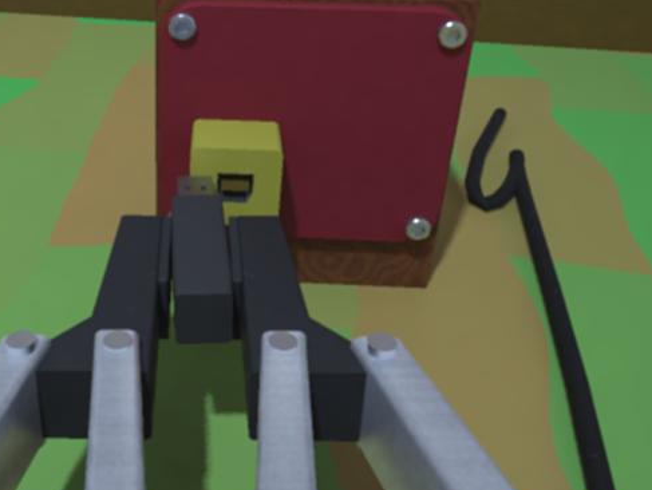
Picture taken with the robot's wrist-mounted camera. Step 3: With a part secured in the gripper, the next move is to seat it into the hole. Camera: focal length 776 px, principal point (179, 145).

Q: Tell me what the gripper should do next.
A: Swing the part's tail end 4° left, pivoting on its tip. Move the part 9.3 mm right. Then push it straight in.
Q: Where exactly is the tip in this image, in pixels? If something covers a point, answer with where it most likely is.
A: (194, 189)
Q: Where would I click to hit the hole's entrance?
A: (235, 188)
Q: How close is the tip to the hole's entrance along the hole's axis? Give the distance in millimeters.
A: 1.6 mm
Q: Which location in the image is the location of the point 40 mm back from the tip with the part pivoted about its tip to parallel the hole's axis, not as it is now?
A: (186, 296)
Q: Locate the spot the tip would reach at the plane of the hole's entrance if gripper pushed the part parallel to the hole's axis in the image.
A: (195, 186)
